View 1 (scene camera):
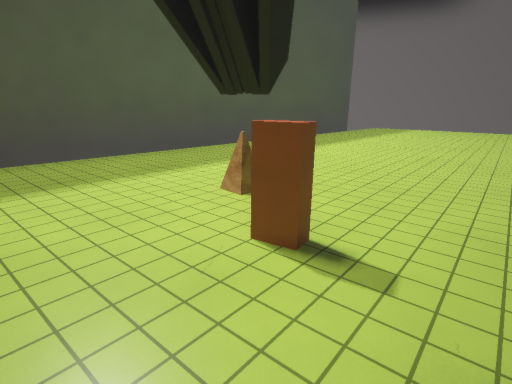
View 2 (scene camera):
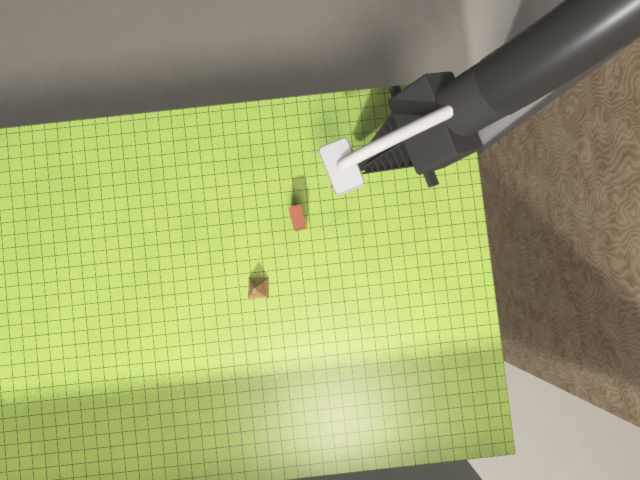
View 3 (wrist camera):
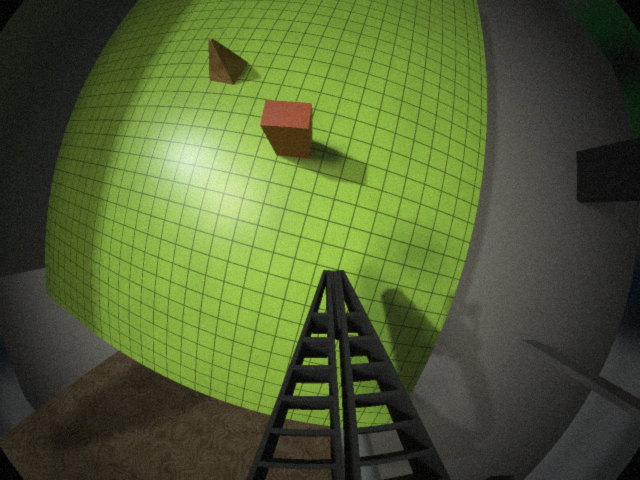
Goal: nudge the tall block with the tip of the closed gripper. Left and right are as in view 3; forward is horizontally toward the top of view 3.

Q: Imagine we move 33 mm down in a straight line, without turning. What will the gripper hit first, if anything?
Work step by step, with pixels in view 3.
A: Path of the gripper's tip: [332, 277] to [328, 266]
Height above the table: 79 mm to 46 mm
Nothing is in the way.
Answer: Nothing
